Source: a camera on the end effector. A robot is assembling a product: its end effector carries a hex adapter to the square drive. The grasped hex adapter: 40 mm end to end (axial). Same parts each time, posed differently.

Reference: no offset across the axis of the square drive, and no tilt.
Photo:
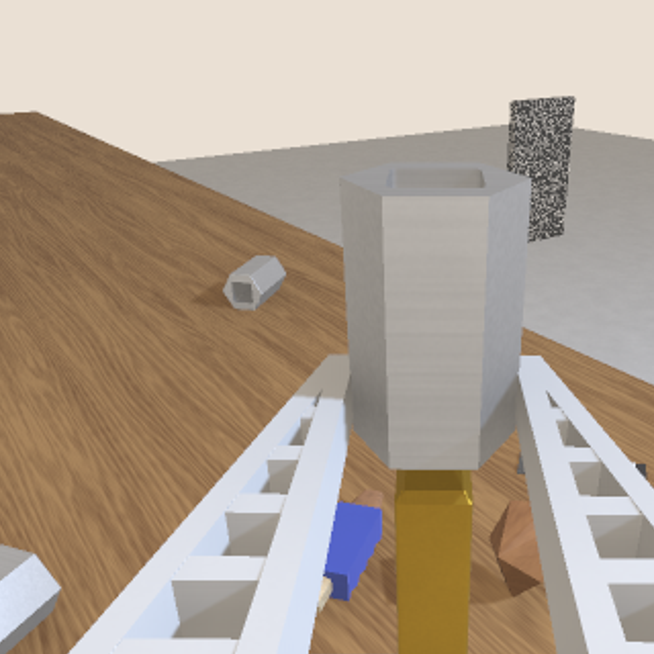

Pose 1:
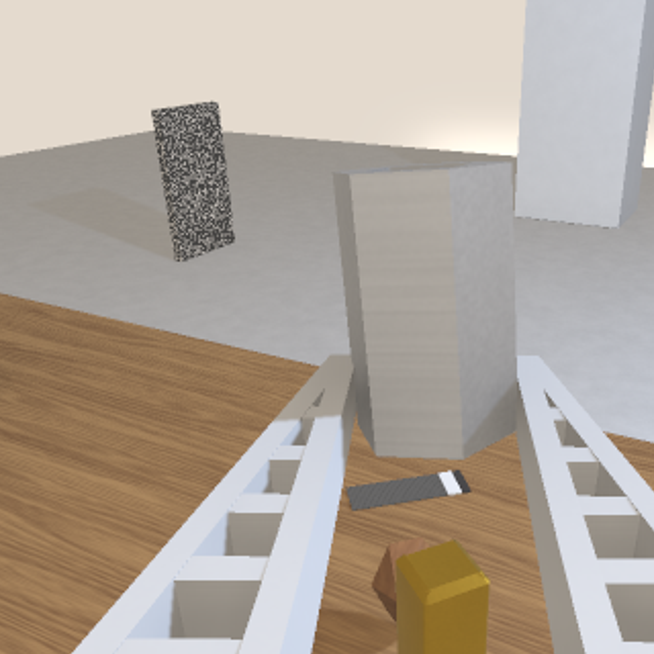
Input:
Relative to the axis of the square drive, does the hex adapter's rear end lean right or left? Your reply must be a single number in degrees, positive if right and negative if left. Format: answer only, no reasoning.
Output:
-4
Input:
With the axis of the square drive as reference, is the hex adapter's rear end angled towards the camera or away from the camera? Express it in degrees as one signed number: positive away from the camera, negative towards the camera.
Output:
8
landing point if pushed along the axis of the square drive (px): (435, 554)
